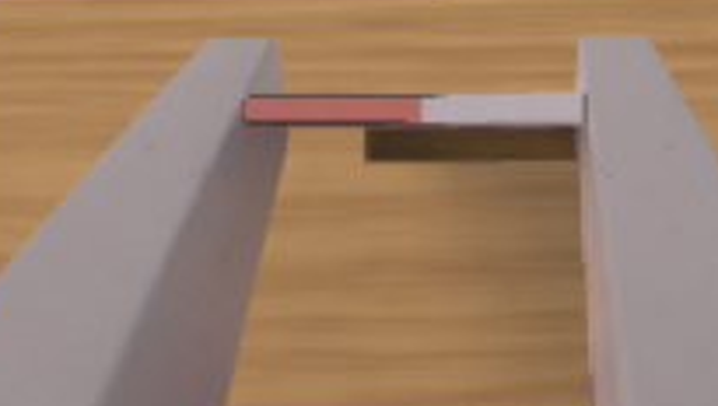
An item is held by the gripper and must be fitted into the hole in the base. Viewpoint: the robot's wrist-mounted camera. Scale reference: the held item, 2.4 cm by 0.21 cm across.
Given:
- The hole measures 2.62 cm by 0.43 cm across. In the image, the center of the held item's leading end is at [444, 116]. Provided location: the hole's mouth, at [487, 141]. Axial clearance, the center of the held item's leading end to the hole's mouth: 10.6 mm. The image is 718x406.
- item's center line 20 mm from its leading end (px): [426, 112]
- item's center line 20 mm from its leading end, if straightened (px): [445, 102]

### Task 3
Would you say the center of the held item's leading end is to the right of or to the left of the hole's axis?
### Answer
left

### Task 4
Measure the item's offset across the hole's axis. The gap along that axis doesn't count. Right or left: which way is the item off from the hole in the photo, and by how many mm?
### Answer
Left, 4.7 mm
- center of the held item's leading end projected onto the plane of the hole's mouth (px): [443, 122]

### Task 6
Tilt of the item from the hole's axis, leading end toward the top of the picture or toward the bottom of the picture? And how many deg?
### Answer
2 degrees up

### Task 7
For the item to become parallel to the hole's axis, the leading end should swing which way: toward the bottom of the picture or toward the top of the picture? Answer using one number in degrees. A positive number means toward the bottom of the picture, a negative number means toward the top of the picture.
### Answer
2
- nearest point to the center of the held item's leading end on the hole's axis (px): [492, 137]

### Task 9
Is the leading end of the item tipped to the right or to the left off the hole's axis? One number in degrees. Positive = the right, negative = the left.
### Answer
4

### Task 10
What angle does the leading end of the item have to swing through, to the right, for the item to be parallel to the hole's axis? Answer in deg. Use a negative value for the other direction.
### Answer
-4
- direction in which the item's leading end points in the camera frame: [-0.01, 0.08, 1.00]

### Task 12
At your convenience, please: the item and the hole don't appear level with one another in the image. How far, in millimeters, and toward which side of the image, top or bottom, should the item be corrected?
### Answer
Toward the bottom, 2.0 mm
